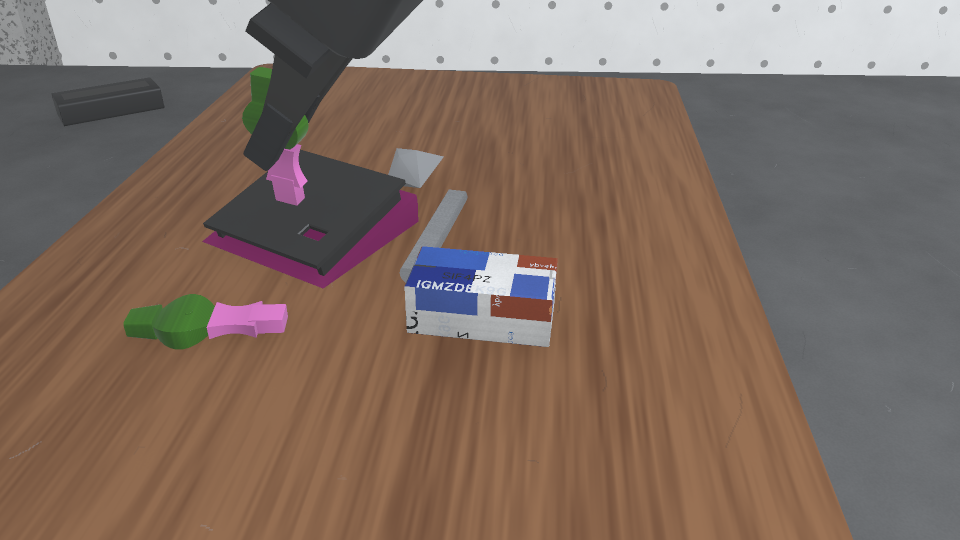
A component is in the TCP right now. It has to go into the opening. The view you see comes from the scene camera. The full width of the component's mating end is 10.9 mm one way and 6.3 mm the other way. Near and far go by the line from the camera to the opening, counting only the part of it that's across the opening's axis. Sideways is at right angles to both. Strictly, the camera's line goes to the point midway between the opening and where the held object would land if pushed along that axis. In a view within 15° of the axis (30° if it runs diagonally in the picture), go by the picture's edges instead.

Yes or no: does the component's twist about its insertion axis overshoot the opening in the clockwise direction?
No
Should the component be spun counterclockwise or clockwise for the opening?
Clockwise
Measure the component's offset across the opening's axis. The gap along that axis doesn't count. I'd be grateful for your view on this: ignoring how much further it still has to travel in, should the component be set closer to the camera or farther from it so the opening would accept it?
closer
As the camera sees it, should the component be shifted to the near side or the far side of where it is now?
the near side
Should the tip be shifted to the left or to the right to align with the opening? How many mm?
right, 4.9 mm
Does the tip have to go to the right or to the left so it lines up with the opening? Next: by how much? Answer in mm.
right, 4.9 mm
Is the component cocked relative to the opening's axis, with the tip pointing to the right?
no
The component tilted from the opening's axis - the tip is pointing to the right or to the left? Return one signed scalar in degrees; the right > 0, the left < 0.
-6.3
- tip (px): (290, 199)
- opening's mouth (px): (313, 232)
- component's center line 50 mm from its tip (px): (270, 97)
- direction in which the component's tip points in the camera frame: [-0.01, 0.75, 0.66]
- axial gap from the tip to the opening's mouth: 16.7 mm
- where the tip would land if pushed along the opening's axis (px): (300, 228)
